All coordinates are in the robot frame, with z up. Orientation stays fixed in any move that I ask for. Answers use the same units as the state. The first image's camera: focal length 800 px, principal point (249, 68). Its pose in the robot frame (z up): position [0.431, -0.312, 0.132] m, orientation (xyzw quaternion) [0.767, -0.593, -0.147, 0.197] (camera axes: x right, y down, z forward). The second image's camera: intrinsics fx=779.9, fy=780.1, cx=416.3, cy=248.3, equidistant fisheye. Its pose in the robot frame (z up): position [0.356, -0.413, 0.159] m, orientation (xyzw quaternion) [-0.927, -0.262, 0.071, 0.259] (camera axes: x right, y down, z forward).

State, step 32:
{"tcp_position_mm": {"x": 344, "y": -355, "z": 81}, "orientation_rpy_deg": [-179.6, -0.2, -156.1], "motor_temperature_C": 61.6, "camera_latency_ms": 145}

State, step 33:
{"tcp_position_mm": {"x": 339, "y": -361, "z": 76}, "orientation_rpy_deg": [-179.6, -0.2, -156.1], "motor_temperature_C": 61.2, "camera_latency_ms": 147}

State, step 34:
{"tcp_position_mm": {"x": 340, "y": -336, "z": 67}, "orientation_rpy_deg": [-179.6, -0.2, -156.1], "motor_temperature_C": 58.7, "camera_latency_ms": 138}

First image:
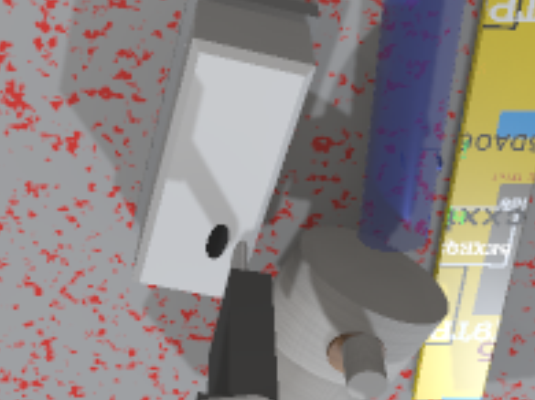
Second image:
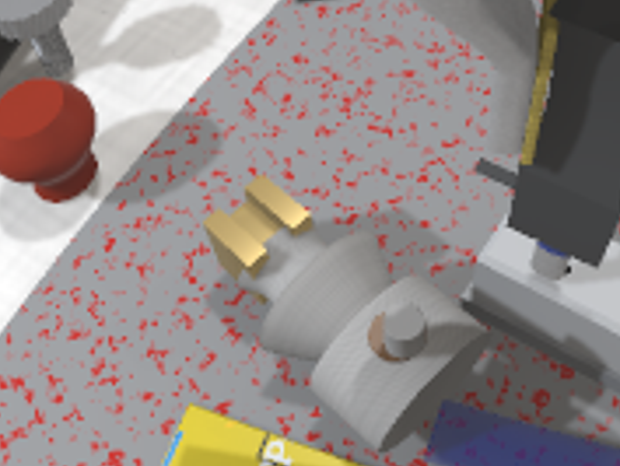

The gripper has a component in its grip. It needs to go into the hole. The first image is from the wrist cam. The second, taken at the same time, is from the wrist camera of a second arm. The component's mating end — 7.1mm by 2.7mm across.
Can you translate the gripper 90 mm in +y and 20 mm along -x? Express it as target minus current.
{"x": -20, "y": 90, "z": 0}

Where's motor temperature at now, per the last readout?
58.7 C

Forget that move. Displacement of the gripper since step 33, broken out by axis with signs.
{"x": 1, "y": 25, "z": -9}
